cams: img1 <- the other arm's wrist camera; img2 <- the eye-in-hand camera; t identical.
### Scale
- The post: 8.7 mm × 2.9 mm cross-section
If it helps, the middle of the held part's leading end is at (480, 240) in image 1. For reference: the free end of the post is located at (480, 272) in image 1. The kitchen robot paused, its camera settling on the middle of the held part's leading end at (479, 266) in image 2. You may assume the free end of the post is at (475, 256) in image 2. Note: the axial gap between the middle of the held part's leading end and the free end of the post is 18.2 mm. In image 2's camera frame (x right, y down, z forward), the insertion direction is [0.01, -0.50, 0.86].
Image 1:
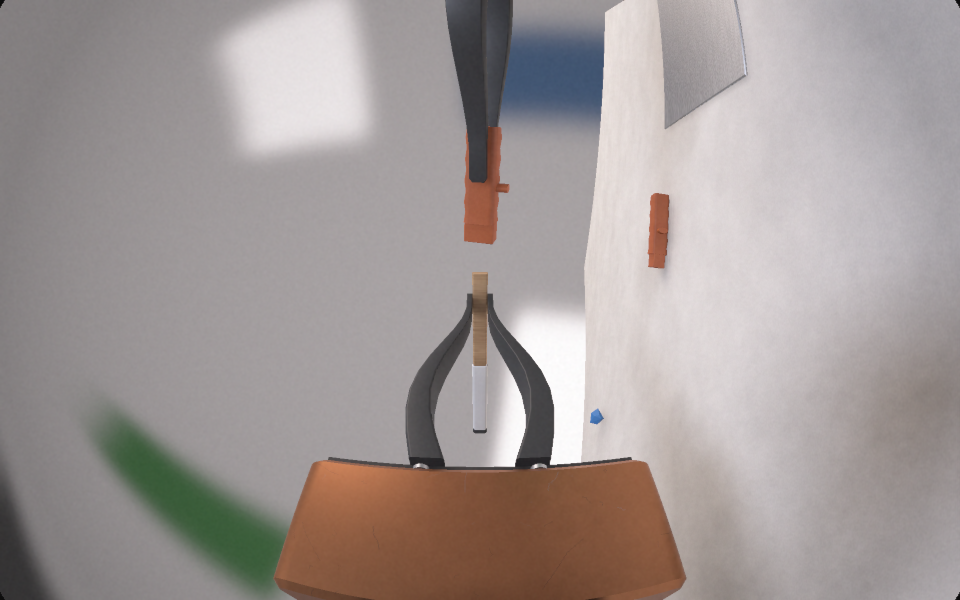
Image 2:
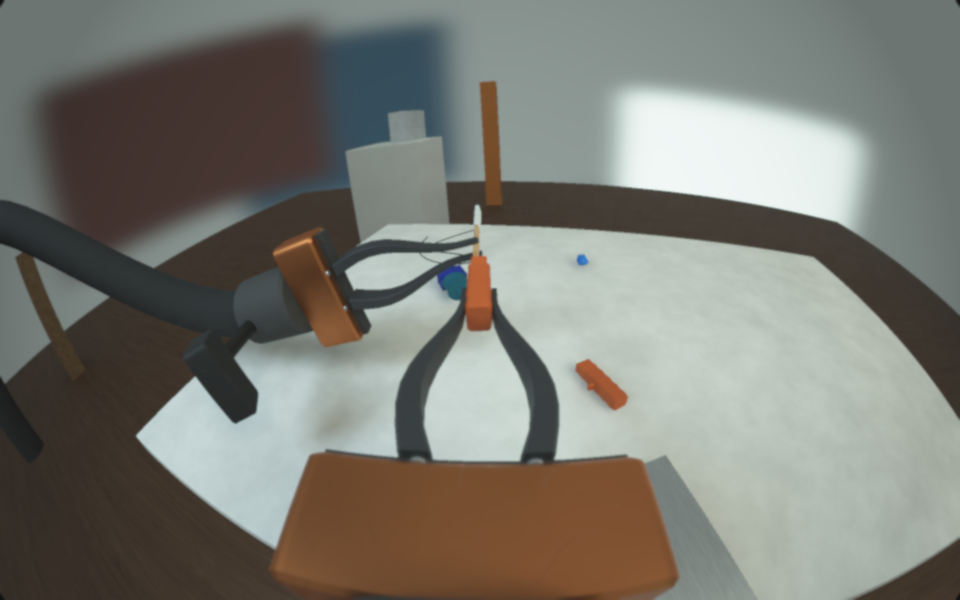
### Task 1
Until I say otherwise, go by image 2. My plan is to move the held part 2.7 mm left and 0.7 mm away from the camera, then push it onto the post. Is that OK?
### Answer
Not yet. Twist the held part 14.2° counterclockwise, as seen from its back end. Then make that move, and slide it straight on.
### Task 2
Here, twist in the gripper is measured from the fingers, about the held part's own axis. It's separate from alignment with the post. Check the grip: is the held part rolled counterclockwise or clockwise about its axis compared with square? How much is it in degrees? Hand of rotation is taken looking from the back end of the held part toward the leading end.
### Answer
Counterclockwise, 2.5°
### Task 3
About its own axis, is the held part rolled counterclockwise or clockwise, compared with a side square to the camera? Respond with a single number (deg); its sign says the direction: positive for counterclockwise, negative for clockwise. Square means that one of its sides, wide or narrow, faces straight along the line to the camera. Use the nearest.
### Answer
2.1
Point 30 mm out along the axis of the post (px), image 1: (480, 220)
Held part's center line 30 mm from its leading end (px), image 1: (482, 185)
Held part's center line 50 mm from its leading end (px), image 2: (479, 308)
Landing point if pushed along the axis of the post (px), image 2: (479, 256)
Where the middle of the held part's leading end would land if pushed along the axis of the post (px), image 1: (480, 270)
